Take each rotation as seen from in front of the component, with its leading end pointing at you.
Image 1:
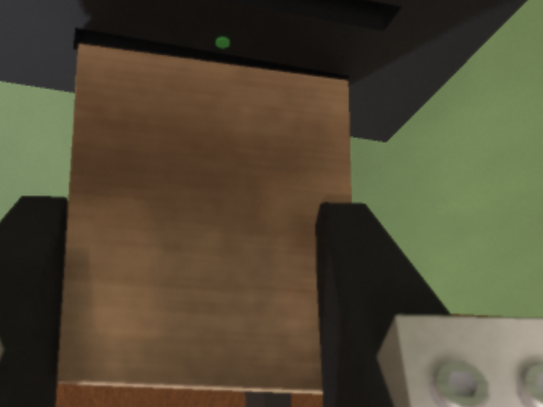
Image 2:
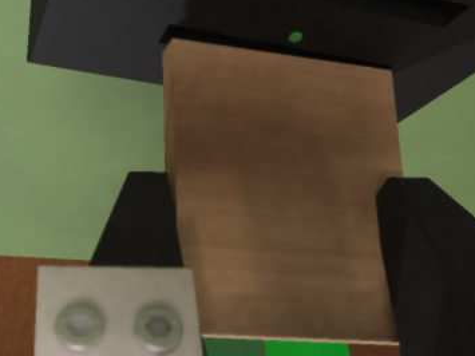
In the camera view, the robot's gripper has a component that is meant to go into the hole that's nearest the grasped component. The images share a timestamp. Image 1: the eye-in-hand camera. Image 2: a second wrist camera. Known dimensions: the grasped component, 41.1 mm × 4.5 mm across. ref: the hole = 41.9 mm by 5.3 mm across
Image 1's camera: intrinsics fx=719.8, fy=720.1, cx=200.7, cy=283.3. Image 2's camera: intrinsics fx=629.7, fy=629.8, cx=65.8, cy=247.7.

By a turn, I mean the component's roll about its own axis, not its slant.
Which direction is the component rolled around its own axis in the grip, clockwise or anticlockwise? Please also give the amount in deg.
12 degrees anticlockwise
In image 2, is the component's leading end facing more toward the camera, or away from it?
away
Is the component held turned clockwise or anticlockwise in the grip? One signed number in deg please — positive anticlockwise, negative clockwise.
+12
